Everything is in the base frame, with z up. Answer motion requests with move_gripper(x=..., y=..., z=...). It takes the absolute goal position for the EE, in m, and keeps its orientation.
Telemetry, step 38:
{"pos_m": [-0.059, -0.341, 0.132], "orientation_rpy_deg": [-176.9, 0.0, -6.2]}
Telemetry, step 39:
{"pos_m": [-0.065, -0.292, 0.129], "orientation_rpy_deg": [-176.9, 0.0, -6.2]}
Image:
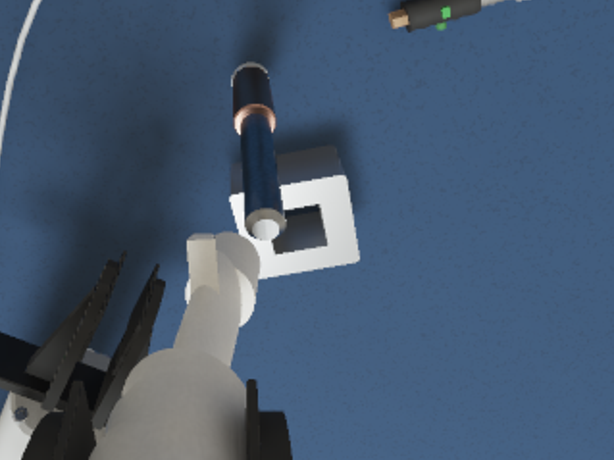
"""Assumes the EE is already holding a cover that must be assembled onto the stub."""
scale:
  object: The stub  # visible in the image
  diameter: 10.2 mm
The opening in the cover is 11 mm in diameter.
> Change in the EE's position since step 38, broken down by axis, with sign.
[-0.006, 0.049, -0.003]
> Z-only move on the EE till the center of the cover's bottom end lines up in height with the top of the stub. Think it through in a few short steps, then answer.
Now at [-0.065, -0.292, 0.129]
Move by [0.000, 0.000, -0.003]
x: -0.065 + 0.000 = -0.065
y: -0.292 + 0.000 = -0.292
z: 0.129 - 0.003 = 0.126
Answer: move_gripper(x=-0.065, y=-0.292, z=0.126)
